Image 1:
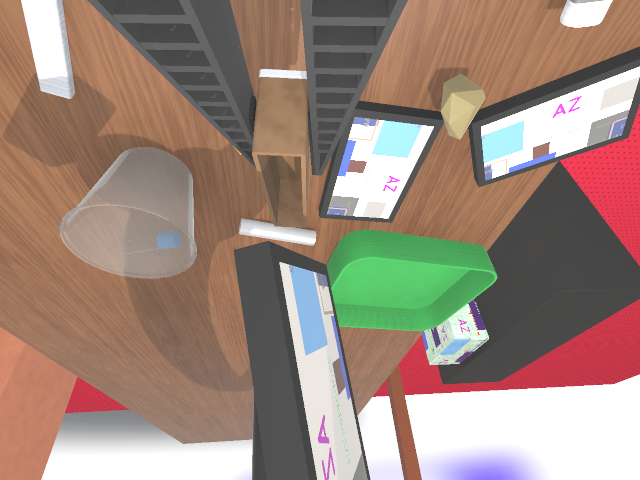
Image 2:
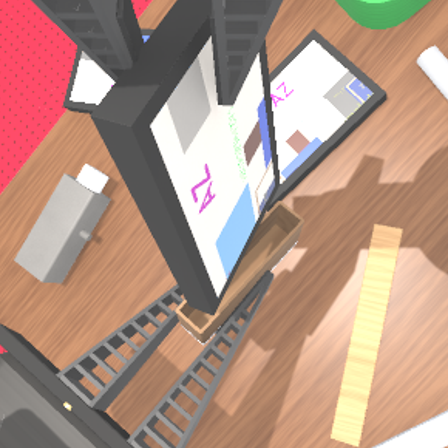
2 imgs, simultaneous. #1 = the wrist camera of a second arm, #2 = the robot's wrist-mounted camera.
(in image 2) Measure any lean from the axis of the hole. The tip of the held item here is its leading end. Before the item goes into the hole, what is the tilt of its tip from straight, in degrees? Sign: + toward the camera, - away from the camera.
+10°
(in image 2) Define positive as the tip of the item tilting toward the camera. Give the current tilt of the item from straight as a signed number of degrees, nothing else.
10
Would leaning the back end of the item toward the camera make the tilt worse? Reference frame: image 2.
No
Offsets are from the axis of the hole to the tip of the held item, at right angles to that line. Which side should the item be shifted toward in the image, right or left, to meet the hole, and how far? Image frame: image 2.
Right, 2.4 mm
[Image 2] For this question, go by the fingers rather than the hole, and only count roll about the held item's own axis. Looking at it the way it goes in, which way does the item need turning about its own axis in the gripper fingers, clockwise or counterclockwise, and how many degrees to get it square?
24° counterclockwise
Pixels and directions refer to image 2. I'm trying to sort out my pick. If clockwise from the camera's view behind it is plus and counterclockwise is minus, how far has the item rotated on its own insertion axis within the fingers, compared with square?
24°
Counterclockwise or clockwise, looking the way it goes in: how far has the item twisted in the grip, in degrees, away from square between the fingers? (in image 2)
clockwise, 24 degrees
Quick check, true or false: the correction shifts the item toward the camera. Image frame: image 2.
True
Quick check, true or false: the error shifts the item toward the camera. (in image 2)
False
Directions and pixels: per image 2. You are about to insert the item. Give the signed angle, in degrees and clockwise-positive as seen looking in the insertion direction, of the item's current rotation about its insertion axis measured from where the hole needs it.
-17°
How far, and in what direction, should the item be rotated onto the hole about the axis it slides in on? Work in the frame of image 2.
17 degrees clockwise
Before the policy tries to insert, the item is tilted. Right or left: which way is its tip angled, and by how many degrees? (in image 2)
Right, 9 degrees
